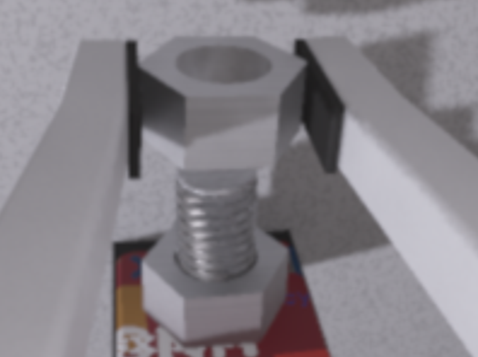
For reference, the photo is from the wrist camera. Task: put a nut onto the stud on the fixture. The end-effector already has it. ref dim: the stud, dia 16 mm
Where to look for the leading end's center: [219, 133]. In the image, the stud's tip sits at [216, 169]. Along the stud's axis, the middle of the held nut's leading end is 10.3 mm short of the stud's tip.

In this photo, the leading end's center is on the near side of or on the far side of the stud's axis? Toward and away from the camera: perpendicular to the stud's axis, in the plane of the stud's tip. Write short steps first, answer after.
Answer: Leading end at [219, 133], stud at [216, 169]
Gap along the axis ≈ 10.3 mm
Pushed straight on, it lands at [219, 182]
Its miss has a component of 12.7 px to the near side
Scale that way ≈ 2.8 px/mm
Offset = 12.7 / 2.8 = 4.5 mm
So: Near side
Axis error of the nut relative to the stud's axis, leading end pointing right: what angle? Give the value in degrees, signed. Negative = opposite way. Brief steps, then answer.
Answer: Leading end at [219, 133]
10 mm back along its center line: [222, 82]
If it were straight, that would be at [219, 82]
The difference has a component of 3.1 px right
At about 5.8 px/mm, that's 3.1 / 5.8 = 0.5 mm
Its tail end leans asin(0.5 / 10) = 3° that way, so its leading end points left
So: -3
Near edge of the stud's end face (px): [216, 190]
